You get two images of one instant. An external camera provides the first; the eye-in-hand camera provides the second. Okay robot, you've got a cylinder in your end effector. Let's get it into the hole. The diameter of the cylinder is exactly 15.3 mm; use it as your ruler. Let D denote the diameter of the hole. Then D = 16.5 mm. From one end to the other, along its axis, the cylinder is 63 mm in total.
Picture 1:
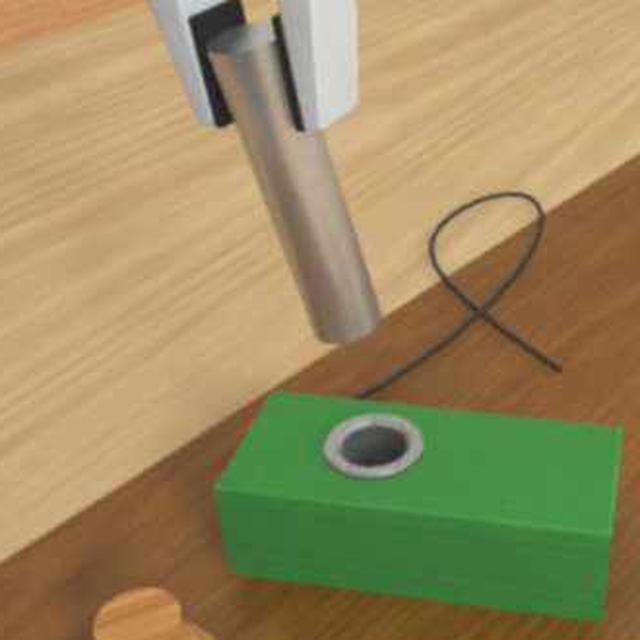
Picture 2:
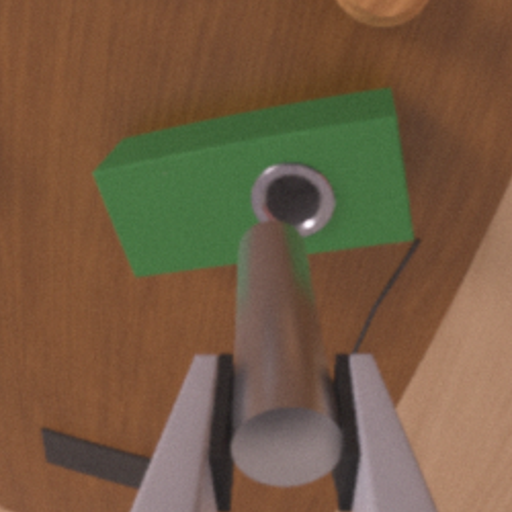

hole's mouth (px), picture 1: (373, 442)
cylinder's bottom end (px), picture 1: (347, 322)
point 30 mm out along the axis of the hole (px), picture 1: (365, 339)
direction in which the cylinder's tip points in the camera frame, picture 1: [0.20, 0.76, 0.62]
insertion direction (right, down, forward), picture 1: [0.00, 0.82, 0.58]
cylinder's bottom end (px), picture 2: (272, 251)
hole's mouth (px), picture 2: (292, 202)
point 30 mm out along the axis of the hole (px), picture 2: (280, 258)
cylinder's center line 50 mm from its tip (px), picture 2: (282, 389)
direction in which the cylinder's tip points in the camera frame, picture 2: [-0.05, -0.45, 0.89]
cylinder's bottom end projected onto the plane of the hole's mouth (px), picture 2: (289, 177)
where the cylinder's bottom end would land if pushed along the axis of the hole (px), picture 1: (360, 463)
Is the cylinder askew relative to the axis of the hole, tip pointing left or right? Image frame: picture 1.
right
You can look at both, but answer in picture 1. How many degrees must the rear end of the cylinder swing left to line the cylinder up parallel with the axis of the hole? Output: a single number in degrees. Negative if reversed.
-12
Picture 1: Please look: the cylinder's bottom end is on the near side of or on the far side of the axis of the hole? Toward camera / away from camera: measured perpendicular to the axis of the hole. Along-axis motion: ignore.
near side
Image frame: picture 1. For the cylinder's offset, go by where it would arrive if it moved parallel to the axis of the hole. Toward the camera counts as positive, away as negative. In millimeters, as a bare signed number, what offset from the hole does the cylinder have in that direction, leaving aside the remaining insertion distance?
7.4
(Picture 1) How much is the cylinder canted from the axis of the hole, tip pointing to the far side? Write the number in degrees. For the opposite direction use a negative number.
2
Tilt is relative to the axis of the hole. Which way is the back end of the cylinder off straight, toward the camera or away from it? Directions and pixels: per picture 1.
Toward the camera, by 2°.
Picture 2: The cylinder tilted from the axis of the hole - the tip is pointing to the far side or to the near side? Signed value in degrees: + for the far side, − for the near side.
9
